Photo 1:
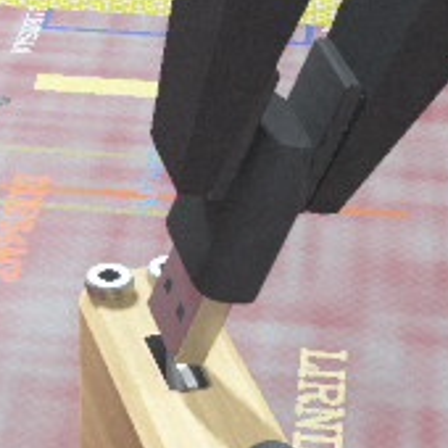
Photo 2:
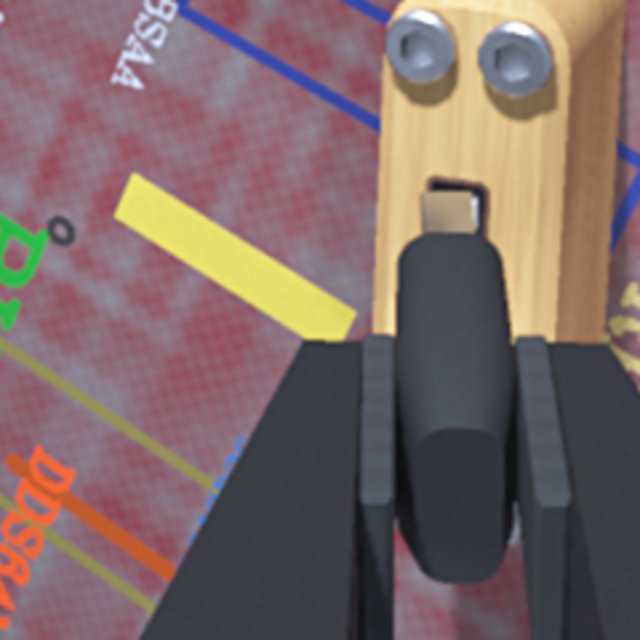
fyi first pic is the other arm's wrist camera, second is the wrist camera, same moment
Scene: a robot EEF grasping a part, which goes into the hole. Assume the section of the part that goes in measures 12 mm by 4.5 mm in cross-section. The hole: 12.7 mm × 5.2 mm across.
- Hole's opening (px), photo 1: (175, 361)
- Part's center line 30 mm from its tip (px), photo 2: (457, 471)
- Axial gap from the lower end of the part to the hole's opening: 3 mm
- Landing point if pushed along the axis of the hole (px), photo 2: (456, 238)
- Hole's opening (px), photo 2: (454, 250)
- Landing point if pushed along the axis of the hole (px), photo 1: (173, 356)
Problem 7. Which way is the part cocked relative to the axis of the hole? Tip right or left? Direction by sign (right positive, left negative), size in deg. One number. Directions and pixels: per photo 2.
-18
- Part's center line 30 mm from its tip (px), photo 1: (264, 142)
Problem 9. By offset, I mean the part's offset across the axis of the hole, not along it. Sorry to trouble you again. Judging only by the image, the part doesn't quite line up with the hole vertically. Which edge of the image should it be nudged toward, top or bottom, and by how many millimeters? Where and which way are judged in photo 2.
Bottom, 1 mm
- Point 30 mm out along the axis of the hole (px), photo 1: (182, 154)
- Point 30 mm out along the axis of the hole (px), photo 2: (338, 402)
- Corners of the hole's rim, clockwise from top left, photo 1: (142, 336), (180, 331), (209, 386), (170, 392)
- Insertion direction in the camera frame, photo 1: [-0.01, 0.83, 0.56]
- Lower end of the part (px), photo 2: (445, 252)
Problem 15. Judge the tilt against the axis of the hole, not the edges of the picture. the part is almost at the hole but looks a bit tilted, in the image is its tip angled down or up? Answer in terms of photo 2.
its tip is angled up.
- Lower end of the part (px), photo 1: (174, 335)
